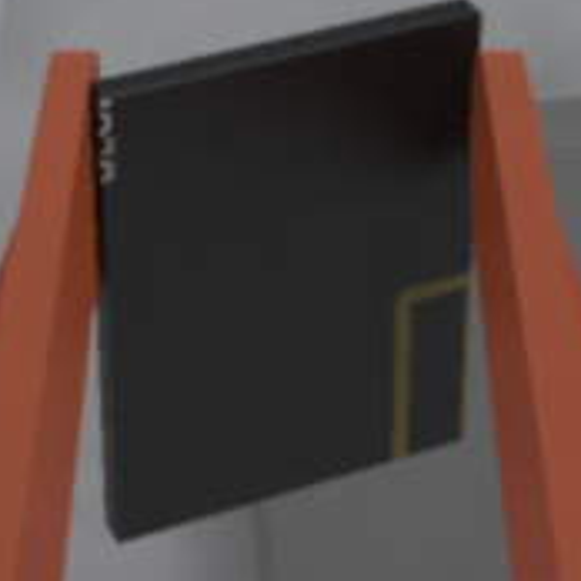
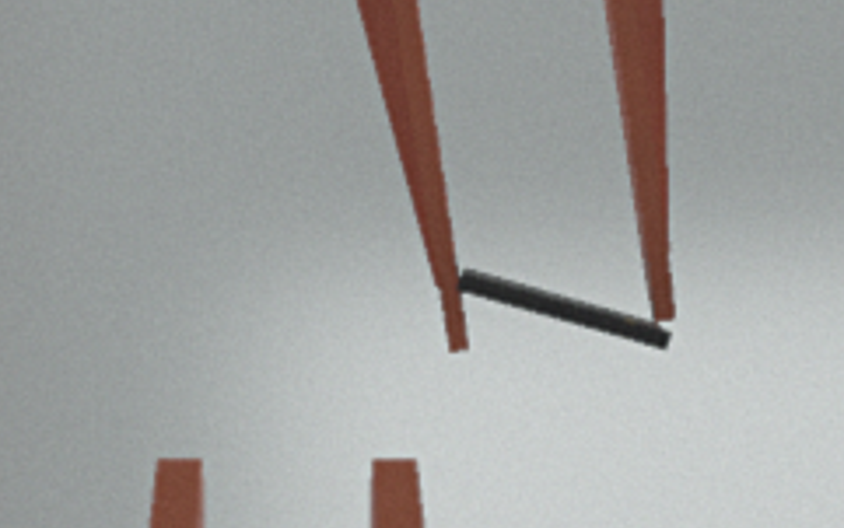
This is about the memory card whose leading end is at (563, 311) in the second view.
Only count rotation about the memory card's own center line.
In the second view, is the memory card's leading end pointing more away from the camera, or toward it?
toward

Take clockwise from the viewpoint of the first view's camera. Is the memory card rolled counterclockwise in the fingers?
yes

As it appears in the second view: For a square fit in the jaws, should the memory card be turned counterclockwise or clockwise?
counterclockwise
